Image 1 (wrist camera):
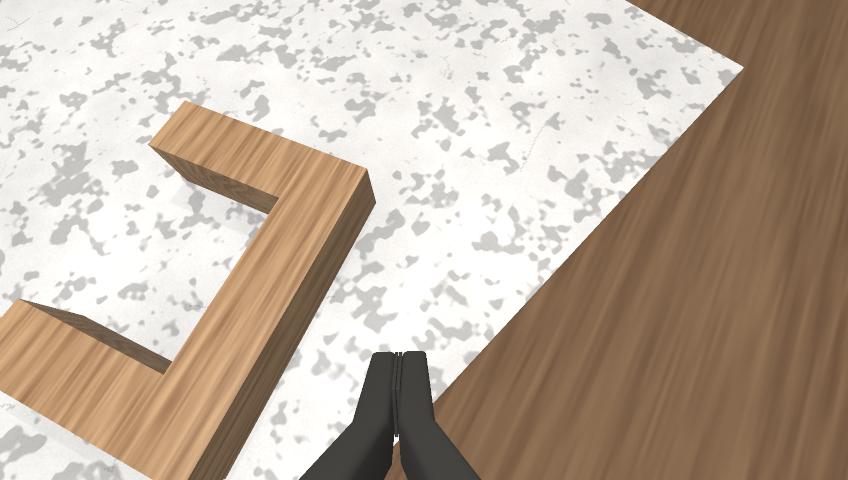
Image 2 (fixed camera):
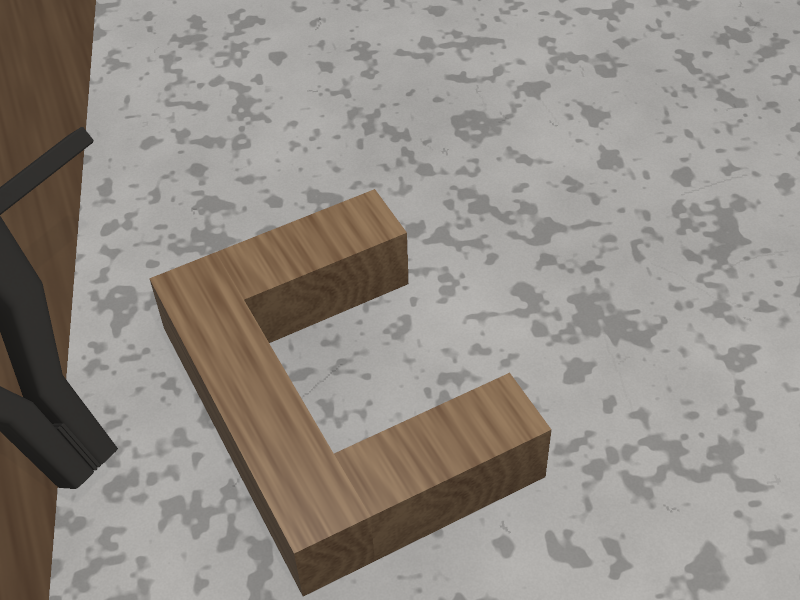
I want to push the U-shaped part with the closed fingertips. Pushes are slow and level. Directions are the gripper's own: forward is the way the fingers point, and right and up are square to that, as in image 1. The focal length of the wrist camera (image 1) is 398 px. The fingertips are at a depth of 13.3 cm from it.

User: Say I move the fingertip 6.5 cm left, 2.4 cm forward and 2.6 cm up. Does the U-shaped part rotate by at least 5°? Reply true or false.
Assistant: false
